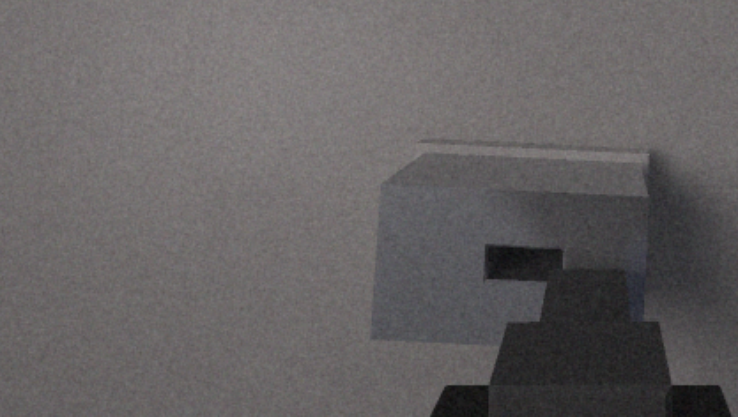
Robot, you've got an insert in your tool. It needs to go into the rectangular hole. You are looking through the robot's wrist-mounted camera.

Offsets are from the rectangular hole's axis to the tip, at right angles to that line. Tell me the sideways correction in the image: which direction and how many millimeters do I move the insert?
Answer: Left, 14 mm

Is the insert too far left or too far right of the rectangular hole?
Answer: right

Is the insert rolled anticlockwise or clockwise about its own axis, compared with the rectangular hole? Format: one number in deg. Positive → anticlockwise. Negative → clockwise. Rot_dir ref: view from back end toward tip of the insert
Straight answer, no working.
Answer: 3

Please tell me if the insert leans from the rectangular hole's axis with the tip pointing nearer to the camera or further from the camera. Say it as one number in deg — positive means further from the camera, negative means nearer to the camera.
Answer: 0

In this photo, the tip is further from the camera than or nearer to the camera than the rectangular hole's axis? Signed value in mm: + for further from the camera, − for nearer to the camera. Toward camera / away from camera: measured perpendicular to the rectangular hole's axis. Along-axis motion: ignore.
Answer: 1
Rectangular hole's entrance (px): x=524, y=265
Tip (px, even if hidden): x=587, y=283
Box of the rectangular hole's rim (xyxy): [486, 247, 563, 283]
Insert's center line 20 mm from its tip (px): x=585, y=328
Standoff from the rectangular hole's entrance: 2 mm
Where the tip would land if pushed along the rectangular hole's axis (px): x=587, y=279
